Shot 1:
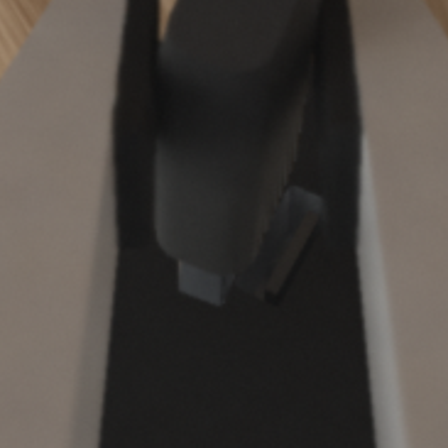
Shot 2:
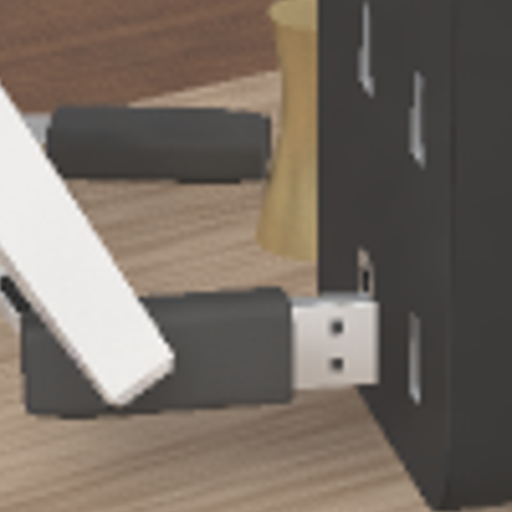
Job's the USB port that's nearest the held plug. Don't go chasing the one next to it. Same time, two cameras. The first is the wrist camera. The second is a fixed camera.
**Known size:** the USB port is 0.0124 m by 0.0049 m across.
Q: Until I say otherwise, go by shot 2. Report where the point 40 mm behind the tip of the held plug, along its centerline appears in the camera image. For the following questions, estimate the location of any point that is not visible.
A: [85, 359]

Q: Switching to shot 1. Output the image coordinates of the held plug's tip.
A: [223, 243]

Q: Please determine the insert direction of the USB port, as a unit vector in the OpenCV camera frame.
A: [0.01, 0.53, 0.85]

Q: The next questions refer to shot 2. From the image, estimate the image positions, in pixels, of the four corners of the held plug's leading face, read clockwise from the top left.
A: [370, 291], [376, 300], [377, 384], [371, 374]

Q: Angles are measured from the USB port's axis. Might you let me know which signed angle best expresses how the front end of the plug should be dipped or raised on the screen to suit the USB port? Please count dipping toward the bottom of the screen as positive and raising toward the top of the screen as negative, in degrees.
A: -2°

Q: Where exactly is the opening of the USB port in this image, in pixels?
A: [415, 357]

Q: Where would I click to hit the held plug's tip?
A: [374, 338]

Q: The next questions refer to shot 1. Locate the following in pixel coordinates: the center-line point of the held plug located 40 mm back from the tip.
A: [238, 42]

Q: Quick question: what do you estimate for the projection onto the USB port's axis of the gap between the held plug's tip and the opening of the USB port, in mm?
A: 7.0 mm

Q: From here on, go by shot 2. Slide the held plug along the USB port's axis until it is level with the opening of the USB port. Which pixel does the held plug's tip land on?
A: [423, 333]

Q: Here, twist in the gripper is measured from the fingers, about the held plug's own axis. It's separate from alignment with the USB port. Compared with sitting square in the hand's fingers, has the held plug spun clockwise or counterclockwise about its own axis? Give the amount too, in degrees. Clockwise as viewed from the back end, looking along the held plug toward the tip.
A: clockwise, 21°

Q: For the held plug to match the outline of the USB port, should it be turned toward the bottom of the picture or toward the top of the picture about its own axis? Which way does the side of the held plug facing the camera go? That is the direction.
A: down

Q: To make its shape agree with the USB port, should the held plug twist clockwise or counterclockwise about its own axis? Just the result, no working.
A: clockwise

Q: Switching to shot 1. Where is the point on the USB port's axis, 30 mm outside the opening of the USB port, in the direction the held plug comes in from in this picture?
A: [290, 100]

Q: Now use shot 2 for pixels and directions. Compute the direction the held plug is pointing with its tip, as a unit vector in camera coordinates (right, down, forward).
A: [0.99, -0.09, 0.14]

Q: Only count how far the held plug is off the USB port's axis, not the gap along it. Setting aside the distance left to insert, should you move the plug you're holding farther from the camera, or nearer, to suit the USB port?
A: Farther

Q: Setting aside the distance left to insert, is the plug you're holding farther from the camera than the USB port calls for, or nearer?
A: Nearer

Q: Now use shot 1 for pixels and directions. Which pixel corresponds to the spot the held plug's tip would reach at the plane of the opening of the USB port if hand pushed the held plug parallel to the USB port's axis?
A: [224, 272]

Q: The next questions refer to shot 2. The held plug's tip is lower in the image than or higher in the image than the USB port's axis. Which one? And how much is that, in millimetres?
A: higher, 3.3 mm

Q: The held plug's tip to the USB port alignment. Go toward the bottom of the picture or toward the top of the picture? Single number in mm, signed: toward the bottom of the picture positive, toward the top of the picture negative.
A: 3.3

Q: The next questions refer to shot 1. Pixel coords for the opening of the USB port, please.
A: [284, 244]

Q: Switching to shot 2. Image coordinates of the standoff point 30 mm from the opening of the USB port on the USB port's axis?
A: [204, 379]

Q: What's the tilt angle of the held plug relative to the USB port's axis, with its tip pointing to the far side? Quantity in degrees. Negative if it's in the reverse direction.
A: -3

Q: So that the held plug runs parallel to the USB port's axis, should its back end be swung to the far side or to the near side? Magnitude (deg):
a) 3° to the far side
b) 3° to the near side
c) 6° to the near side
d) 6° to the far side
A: b

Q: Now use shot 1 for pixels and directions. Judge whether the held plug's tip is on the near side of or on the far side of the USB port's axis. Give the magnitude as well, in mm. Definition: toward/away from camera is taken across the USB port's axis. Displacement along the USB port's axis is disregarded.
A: near side, 3.0 mm

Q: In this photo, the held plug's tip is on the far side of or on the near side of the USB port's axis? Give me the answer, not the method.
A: near side
